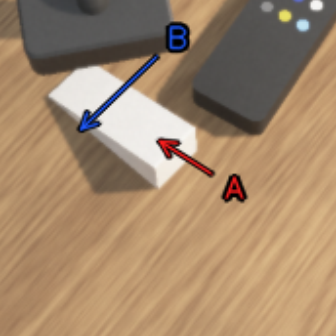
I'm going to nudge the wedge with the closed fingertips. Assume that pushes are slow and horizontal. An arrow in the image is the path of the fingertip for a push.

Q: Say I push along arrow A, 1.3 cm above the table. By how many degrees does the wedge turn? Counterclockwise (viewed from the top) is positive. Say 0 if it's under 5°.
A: 0
